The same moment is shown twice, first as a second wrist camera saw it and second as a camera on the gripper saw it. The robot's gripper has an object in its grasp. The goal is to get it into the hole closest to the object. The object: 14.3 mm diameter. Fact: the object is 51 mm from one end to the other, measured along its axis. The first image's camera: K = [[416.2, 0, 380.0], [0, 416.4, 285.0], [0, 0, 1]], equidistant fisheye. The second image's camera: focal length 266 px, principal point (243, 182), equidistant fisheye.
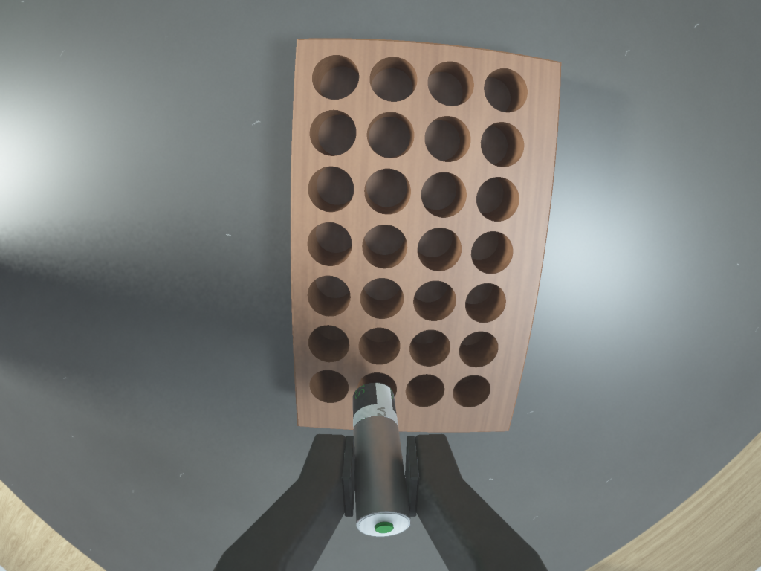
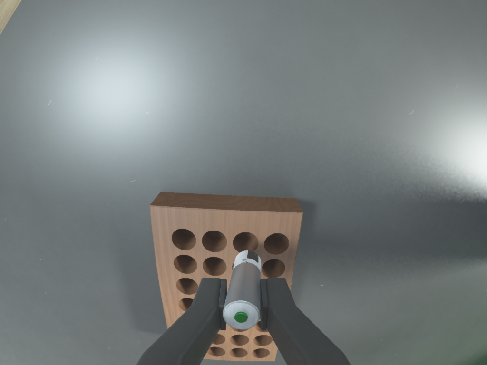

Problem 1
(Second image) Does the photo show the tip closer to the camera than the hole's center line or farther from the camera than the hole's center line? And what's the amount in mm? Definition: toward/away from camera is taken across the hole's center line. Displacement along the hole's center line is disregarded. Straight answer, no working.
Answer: farther, 4.7 mm
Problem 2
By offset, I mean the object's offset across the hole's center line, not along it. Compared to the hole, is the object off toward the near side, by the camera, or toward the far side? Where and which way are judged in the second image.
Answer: Toward the far side, 4.7 mm.
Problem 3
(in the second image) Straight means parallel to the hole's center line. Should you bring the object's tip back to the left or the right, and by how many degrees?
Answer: The left, 3.6°
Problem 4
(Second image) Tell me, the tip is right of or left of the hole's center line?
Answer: right
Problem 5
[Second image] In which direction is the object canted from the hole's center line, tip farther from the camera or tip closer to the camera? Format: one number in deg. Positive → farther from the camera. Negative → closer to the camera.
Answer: 10.3
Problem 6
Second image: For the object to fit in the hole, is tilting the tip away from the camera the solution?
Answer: No
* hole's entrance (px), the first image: (377, 389)
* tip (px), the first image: (373, 397)
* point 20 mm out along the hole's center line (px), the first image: (376, 421)
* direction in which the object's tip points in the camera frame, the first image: [-0.07, -0.48, 0.88]
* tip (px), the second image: (248, 262)
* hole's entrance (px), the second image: (245, 243)
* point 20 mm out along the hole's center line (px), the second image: (245, 263)
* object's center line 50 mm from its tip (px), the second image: (241, 316)
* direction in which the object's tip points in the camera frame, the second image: [0.07, -0.14, 0.99]
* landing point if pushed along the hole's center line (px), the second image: (247, 249)
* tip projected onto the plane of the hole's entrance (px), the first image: (373, 378)
